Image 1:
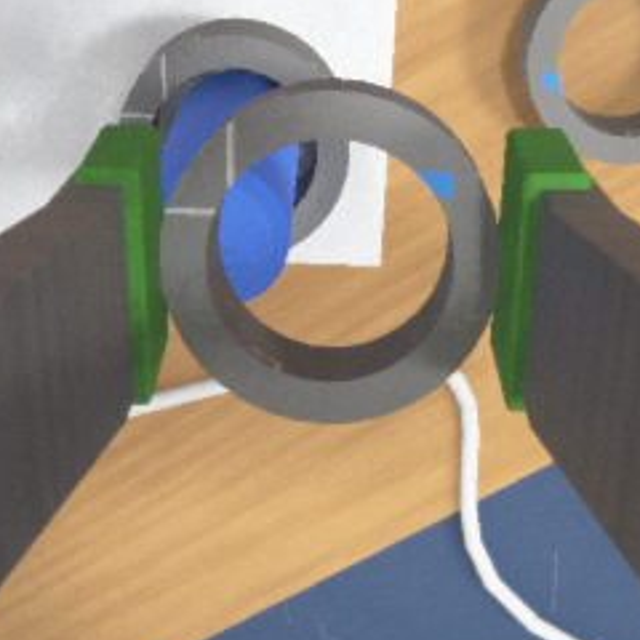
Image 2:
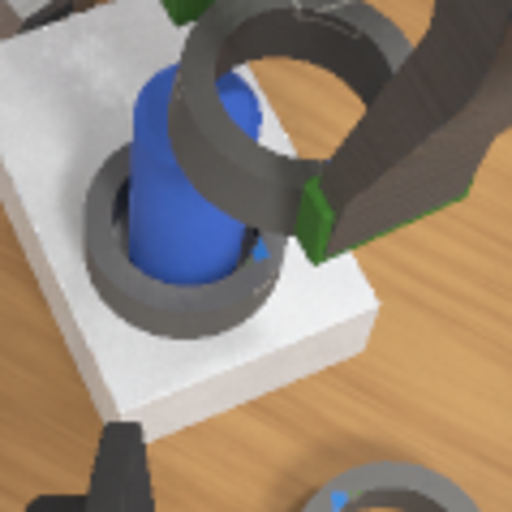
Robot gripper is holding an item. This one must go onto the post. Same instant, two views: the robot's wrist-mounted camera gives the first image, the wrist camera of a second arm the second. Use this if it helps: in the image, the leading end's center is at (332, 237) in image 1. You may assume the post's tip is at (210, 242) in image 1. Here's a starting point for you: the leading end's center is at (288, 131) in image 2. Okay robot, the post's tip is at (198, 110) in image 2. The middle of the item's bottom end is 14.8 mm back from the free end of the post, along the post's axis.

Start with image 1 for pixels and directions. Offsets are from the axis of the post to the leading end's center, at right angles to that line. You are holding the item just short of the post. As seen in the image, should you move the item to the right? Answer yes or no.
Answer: No
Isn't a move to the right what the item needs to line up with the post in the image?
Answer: No
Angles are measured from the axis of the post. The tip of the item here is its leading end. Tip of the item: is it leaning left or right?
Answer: Right.
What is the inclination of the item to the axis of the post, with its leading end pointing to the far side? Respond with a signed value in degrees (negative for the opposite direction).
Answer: 8
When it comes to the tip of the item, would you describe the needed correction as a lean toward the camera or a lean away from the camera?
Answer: Toward
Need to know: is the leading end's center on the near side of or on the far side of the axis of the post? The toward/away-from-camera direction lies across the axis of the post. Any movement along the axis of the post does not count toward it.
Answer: near side
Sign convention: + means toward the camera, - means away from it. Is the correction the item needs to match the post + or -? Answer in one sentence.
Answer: The correction is -.
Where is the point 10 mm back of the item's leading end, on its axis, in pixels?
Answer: (329, 257)
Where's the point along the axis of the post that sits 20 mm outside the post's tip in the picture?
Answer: (195, 302)
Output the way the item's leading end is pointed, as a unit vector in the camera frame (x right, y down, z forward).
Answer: [0.07, -0.31, 0.95]
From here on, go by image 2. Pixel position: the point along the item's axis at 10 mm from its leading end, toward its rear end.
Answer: (301, 94)
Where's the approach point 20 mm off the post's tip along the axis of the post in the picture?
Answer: (204, 47)
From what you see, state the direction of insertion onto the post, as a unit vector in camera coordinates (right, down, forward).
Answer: [0.00, 0.57, 0.82]
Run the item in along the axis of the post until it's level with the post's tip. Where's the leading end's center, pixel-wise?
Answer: (279, 174)
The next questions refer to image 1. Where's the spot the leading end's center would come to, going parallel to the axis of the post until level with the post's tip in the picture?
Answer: (333, 197)
